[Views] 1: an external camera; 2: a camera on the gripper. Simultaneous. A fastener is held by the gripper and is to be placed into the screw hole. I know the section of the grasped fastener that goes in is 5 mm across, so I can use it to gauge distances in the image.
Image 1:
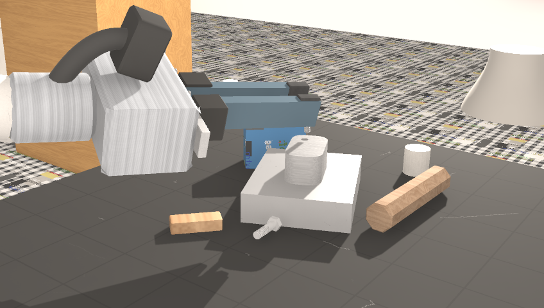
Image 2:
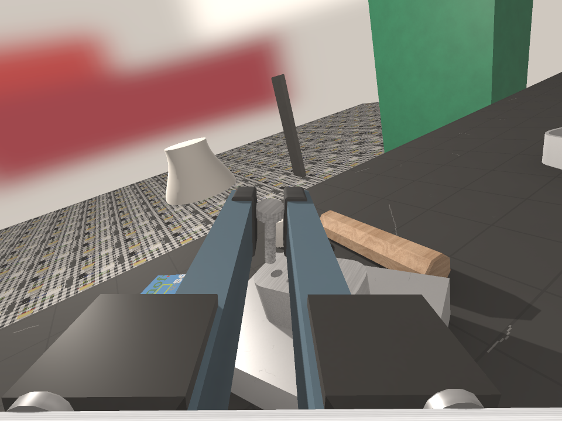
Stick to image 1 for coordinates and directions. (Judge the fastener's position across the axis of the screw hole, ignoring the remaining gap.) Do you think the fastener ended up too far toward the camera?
No
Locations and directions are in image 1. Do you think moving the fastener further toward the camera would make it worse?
No
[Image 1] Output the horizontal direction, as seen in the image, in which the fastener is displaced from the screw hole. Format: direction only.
right
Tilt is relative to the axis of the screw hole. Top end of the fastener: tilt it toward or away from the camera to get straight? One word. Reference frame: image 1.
away
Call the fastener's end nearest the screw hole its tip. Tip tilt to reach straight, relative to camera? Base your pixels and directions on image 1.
18° toward the camera.
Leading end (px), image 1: (307, 131)
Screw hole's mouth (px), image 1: (304, 139)
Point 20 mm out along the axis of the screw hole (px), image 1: (305, 114)
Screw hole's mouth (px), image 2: (276, 273)
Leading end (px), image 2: (270, 260)
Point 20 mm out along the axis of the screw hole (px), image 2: (265, 236)
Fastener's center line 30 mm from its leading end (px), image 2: (270, 207)
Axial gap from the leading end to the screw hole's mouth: 6 mm
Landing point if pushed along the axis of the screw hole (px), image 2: (273, 270)
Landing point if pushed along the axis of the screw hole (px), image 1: (307, 138)
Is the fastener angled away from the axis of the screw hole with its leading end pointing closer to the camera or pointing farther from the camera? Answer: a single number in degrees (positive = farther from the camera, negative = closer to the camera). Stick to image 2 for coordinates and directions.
14
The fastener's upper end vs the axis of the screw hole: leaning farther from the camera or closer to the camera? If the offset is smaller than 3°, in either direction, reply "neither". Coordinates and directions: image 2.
Closer
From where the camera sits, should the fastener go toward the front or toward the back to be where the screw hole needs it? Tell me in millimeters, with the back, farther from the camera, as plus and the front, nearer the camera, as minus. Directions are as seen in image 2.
-3 mm
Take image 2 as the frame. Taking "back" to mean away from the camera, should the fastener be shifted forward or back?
forward
